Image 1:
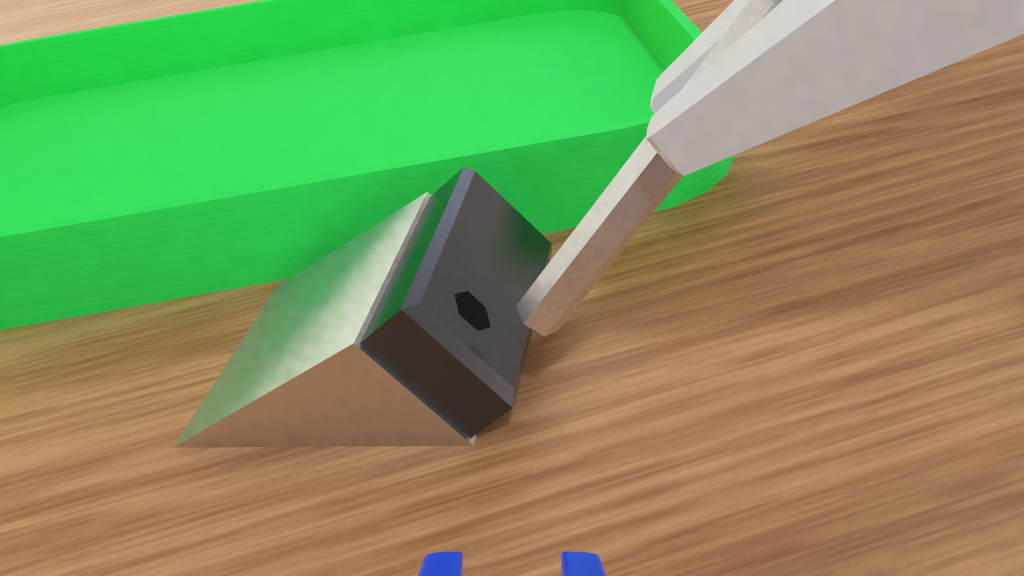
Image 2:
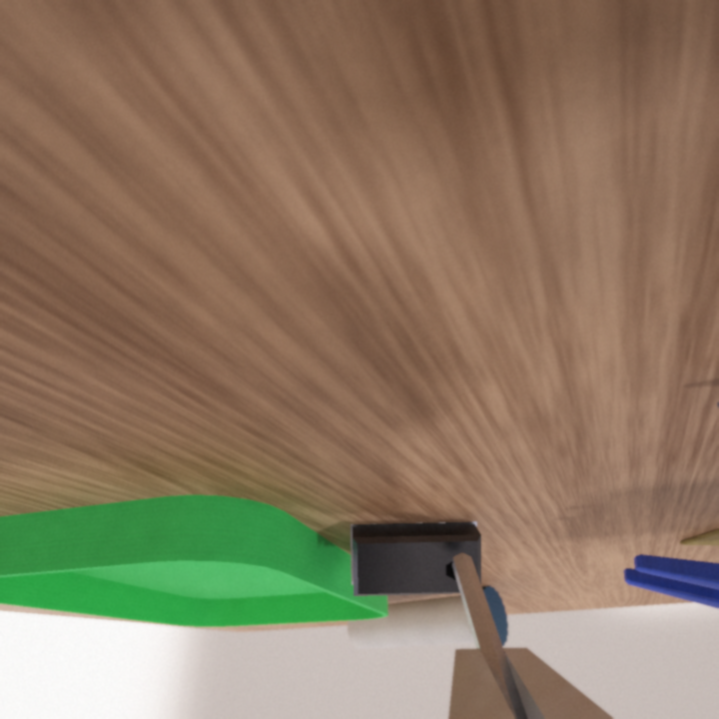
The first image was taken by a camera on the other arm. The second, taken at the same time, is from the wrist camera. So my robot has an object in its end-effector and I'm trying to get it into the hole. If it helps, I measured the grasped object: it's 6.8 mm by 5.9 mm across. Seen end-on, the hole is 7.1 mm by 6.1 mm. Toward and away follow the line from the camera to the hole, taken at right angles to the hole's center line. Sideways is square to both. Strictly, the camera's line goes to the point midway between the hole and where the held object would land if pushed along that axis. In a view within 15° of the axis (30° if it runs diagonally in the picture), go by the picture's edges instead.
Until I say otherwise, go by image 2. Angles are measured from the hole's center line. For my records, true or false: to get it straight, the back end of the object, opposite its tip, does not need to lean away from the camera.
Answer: True
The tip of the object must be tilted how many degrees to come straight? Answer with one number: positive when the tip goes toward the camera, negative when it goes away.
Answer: -12°
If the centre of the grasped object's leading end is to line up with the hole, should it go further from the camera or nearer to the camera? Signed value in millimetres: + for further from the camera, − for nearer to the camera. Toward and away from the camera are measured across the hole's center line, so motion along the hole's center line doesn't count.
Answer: 6
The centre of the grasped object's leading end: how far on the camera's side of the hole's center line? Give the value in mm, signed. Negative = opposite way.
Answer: 6
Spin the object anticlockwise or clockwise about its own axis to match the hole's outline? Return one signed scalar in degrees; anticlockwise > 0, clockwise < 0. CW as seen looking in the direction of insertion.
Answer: 0
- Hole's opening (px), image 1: (472, 310)
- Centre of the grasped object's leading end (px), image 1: (535, 320)
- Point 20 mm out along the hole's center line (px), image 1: (576, 227)
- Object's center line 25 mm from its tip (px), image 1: (640, 186)
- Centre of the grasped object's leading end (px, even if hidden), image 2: (461, 560)
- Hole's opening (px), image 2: (454, 570)
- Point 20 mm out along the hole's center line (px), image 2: (469, 605)
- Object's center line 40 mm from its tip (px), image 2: (498, 677)
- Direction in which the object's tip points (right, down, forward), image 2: [-0.02, -0.30, 0.95]
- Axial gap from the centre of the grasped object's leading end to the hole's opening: 6 mm
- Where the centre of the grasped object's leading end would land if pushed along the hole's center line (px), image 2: (457, 551)
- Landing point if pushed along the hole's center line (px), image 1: (504, 343)
